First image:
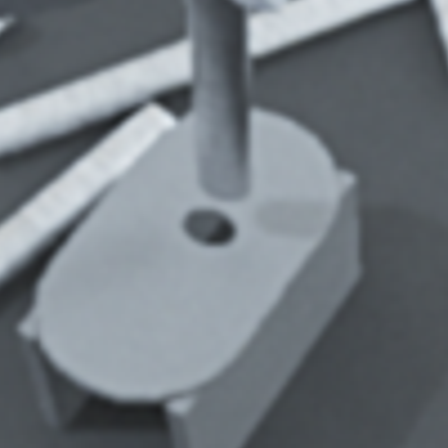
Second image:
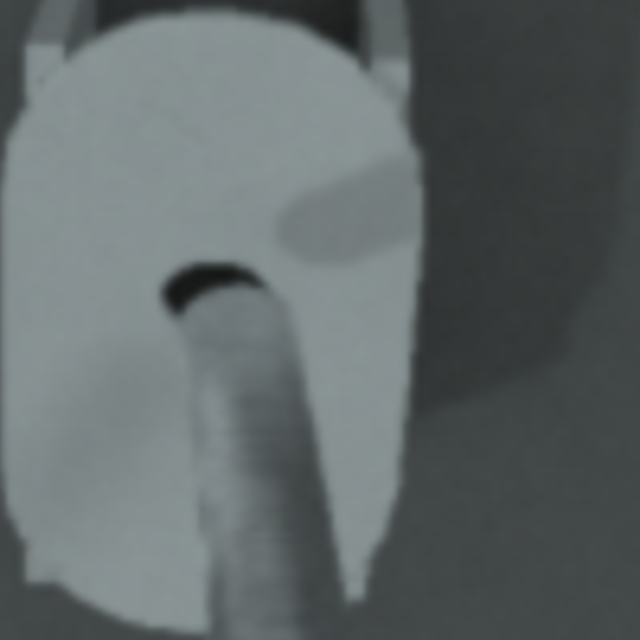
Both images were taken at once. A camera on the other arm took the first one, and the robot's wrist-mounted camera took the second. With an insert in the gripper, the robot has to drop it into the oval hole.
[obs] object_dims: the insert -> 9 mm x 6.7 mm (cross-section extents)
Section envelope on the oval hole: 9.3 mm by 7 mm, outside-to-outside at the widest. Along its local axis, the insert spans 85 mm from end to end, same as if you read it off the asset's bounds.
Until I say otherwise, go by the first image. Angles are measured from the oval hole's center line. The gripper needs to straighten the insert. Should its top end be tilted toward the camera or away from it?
away
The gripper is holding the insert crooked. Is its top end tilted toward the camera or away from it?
toward
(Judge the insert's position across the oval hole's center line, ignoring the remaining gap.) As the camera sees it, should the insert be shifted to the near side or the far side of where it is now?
the near side
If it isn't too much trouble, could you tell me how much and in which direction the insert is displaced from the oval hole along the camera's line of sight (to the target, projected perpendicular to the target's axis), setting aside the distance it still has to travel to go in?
0.9 mm away from the camera
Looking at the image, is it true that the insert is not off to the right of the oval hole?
No
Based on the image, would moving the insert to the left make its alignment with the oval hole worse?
No
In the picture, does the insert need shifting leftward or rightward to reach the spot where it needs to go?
It needs shifting leftward.
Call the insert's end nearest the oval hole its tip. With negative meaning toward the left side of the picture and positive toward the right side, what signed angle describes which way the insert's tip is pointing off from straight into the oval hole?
-3.1°
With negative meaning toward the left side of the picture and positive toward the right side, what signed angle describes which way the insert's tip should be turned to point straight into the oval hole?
+3.1°
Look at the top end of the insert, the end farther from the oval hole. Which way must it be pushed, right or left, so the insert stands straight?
Left
